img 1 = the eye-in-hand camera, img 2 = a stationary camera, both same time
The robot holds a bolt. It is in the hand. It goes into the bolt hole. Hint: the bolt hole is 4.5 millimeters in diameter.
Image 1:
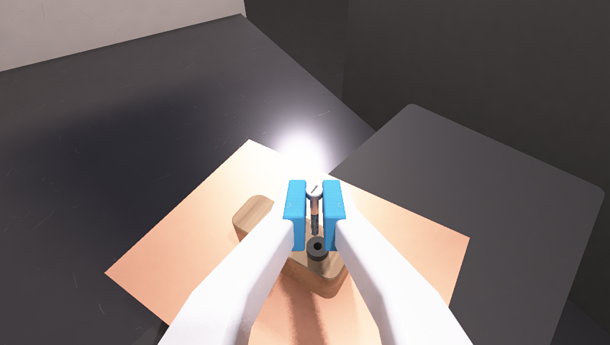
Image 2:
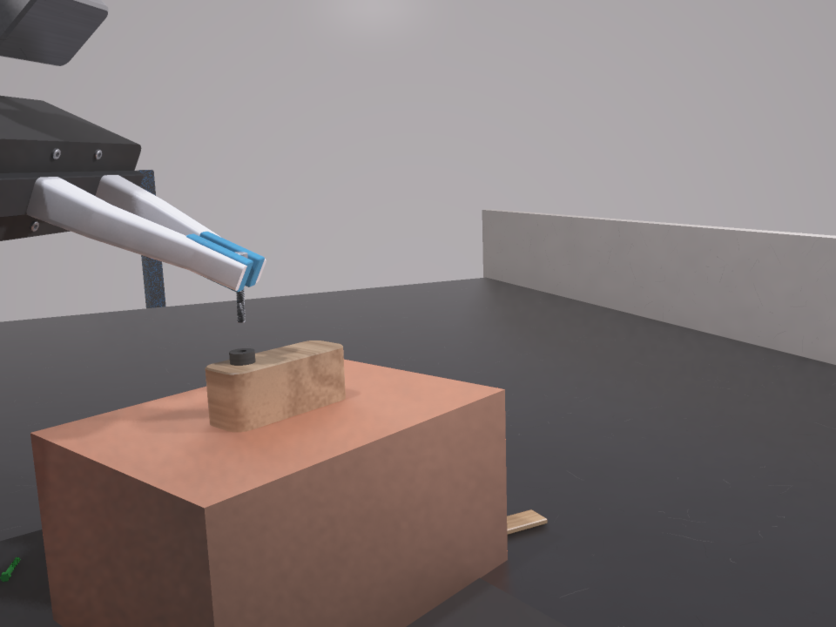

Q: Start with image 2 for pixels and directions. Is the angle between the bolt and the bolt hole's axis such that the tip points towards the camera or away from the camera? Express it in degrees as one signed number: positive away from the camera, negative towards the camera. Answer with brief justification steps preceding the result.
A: If it were straight, the bolt would be seen about 80° from end-on
It's seen about 79° from end-on
Its tail end leans 80 - 79 = 1° towards the camera, so its tip points away from the camera
Answer: 1
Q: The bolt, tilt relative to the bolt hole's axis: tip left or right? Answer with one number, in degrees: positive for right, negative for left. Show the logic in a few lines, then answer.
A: Tip at (241, 322)
30 mm back along its center line: (239, 259)
If it were straight, that would be at (236, 259)
The difference has a component of 2.9 px right
At about 2.2 px/mm, that's 2.9 / 2.2 = 1.3 mm
Its tail end leans asin(1.3 / 30) = 2° that way, so its tip points left
Answer: -2
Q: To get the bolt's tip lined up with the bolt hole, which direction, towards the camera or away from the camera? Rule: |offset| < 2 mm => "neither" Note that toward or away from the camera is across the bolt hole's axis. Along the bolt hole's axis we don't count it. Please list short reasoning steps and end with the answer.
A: Image 2: tip at (241, 322), bolt hole at (241, 351)
Image 1: tip at (314, 232), bolt hole at (317, 246)
Let g be the gap along the axis, d the offset away from image 2's camera, and s the offset to the right in image 2
s ≈ 0.6 mm
In image 2 it looks 13.5 mm out along the axis: 0.98 g + 0.21 d = 13.5
In image 1 it looks -1.5 mm across the axis (right is positive): -0.91 d - 0.41 s = -1.5
Solving: g = 13.5 mm, d = 1.4 mm
Answer: neither
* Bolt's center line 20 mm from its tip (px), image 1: (314, 208)
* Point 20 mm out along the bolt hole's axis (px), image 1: (318, 226)
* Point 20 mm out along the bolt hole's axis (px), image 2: (238, 309)
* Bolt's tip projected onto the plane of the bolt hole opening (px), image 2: (243, 350)
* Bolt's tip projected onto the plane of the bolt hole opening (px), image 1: (314, 246)
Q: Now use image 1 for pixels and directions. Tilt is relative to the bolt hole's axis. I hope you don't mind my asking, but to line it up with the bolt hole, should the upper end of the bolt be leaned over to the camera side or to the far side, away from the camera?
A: Camera side
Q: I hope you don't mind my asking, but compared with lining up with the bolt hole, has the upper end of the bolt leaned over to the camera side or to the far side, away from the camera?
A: Far side
